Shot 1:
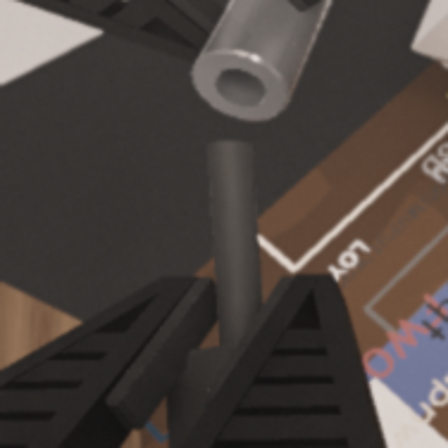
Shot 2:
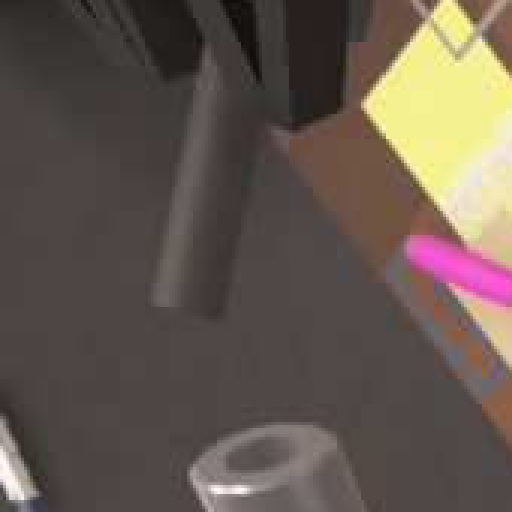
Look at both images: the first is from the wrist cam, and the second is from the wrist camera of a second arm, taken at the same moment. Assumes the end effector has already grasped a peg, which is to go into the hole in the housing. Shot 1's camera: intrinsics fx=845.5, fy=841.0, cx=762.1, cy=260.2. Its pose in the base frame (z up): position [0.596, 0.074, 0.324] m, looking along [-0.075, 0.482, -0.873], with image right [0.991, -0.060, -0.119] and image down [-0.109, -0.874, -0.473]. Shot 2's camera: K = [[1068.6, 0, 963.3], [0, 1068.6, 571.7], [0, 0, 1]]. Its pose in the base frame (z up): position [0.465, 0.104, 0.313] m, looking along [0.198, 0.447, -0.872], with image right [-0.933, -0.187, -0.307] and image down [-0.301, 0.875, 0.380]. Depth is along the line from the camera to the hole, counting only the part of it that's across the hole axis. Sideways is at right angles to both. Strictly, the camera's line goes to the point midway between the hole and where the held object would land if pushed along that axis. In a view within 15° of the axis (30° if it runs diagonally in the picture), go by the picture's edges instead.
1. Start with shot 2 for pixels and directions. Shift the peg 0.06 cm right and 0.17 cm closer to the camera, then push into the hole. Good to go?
No. Swing the peg's rear end 32° left and 19° closer to the camera, pivoting on its tip. Then make that move, and guide it straight in.
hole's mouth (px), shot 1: (240, 88)
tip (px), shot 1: (230, 146)
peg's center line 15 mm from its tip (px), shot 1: (239, 286)
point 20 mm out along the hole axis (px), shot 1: (182, 205)
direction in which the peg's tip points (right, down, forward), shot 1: [-0.13, -0.98, 0.11]
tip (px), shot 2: (187, 313)
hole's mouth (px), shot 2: (263, 453)
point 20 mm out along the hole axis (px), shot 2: (135, 180)
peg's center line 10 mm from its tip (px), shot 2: (218, 168)
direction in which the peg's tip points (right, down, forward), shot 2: [-0.26, 0.96, 0.07]
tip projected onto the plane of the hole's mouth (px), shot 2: (251, 446)
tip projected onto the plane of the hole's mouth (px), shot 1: (257, 88)
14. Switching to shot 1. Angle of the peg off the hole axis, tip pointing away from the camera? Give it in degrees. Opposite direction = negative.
-29
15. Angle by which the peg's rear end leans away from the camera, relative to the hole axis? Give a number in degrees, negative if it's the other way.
+29
